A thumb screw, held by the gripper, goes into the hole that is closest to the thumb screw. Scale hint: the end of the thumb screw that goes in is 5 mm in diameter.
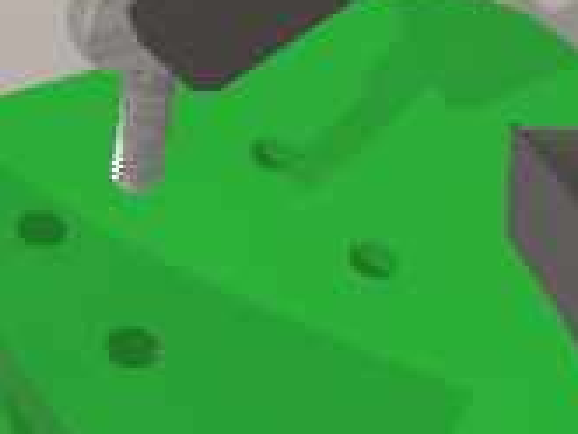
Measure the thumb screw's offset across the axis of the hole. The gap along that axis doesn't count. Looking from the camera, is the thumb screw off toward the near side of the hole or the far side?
Near side
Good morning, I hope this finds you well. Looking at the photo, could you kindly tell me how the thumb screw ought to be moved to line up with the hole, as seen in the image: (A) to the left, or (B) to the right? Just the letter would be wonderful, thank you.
B
